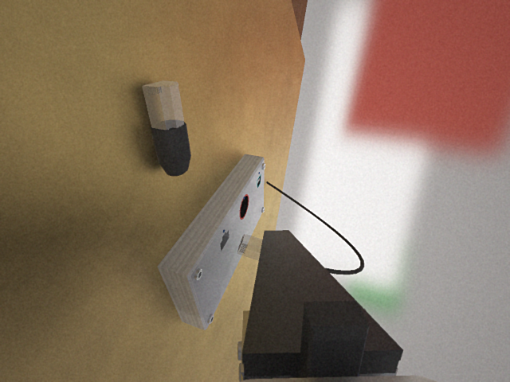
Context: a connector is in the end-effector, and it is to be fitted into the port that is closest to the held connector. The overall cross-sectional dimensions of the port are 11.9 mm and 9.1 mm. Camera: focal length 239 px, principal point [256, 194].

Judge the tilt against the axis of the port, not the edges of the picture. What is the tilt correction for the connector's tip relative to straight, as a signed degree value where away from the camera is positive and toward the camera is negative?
+9.1°
